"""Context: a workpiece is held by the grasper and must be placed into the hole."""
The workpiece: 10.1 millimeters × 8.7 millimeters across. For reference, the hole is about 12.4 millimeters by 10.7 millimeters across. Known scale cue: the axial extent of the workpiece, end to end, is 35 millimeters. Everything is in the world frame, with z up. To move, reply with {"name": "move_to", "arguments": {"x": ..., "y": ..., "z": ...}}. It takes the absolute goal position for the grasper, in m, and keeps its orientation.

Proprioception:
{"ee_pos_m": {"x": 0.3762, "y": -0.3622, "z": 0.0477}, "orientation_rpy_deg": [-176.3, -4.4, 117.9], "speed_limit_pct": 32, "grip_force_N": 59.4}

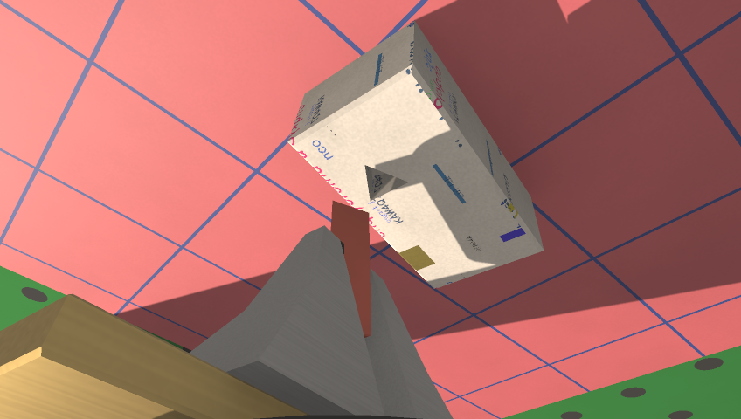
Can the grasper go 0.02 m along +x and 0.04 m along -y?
{"name": "move_to", "arguments": {"x": 0.3962, "y": -0.4022, "z": 0.0477}}

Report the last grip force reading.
59.4 N
